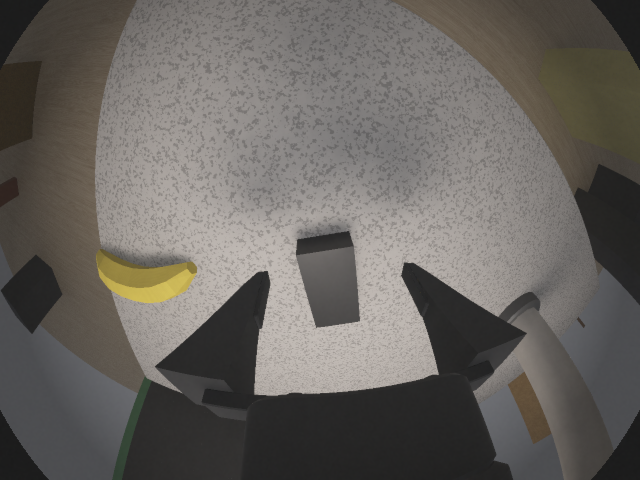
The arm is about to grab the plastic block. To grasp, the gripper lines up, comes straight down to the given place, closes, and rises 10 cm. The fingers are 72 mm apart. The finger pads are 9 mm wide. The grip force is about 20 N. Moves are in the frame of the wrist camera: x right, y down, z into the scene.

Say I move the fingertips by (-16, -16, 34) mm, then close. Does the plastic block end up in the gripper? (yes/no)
no

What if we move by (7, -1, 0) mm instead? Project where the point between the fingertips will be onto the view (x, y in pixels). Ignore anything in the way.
(349, 272)

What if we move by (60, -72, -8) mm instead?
(440, 144)
